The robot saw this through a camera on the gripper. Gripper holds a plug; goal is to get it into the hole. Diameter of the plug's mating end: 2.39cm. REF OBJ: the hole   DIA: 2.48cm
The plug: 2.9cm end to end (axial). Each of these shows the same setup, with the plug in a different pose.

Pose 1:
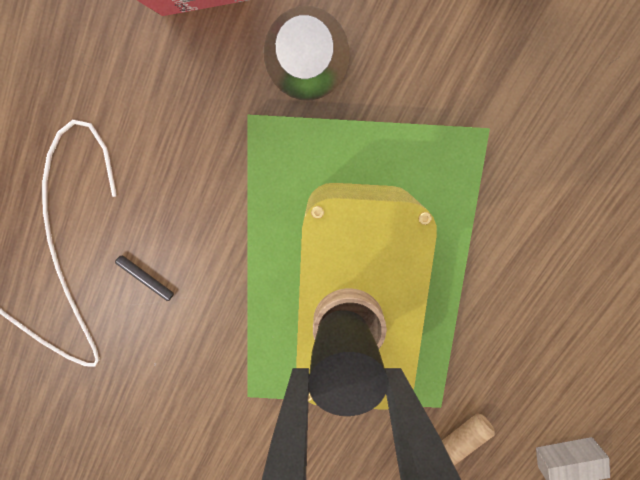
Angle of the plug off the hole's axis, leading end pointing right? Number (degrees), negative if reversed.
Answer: 0

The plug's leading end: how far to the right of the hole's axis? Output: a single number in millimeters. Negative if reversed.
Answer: -2.5

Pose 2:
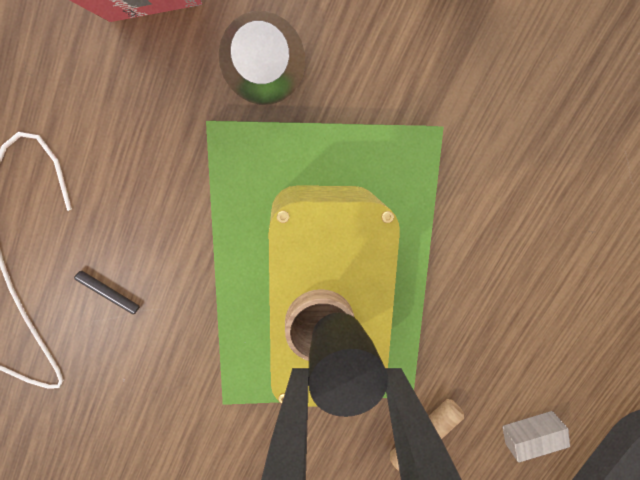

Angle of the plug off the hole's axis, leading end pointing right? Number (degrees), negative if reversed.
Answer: 1

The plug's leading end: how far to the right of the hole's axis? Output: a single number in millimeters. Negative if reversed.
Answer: 5.9

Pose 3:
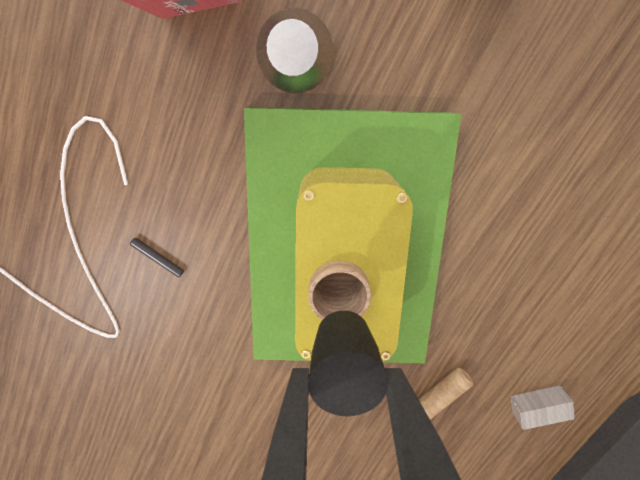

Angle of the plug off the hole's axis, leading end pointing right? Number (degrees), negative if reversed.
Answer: 0

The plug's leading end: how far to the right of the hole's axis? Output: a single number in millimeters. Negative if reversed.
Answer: 0.0

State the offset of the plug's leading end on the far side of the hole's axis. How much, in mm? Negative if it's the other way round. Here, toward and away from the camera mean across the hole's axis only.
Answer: 0.0

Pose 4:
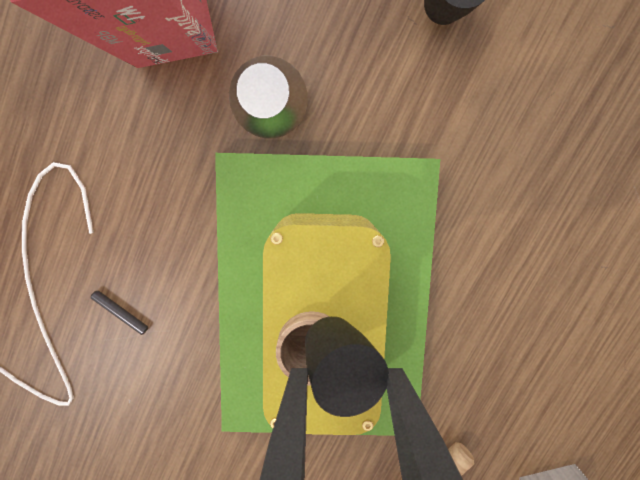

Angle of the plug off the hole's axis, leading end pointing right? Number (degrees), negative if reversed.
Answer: -12

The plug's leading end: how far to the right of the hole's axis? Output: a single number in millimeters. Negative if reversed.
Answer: 7.3

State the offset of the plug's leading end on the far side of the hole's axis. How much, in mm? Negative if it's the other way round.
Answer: -7.0

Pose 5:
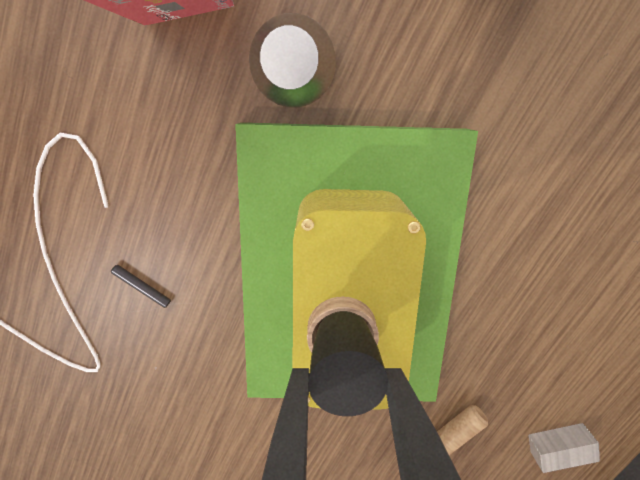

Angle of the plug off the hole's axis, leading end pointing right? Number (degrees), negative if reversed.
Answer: 0

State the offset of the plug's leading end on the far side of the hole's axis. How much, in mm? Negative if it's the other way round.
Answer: -4.5

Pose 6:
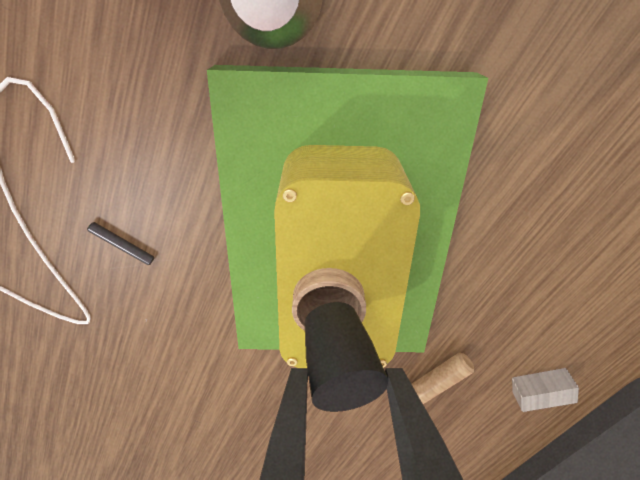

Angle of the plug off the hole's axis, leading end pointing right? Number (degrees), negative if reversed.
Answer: -11

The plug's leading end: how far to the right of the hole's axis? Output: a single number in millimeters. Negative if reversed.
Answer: 0.4

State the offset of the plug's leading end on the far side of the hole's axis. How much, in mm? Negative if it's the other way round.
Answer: 0.0

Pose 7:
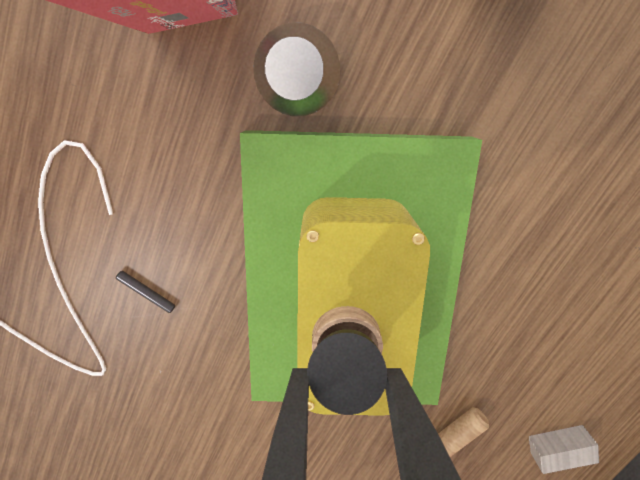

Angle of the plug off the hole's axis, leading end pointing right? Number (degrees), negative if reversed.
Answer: 3

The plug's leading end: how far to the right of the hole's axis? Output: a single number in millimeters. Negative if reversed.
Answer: 0.2

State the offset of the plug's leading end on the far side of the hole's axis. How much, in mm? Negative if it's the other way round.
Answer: 0.1

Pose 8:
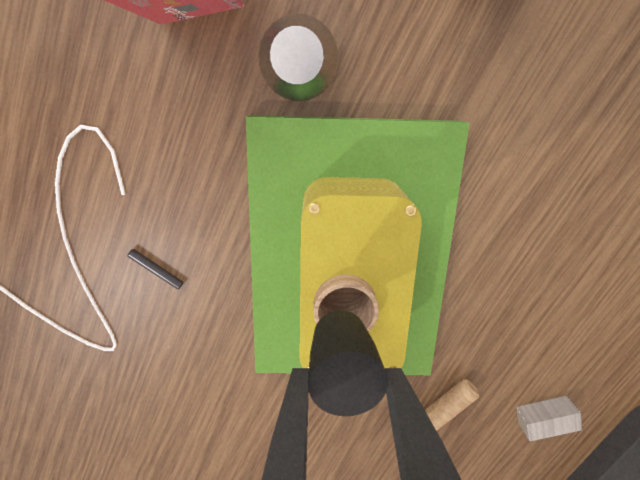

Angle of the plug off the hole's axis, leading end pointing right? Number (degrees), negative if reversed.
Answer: -2

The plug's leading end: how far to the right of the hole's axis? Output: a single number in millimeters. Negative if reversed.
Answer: -3.7

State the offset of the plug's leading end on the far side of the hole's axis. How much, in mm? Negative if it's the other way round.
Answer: -4.0
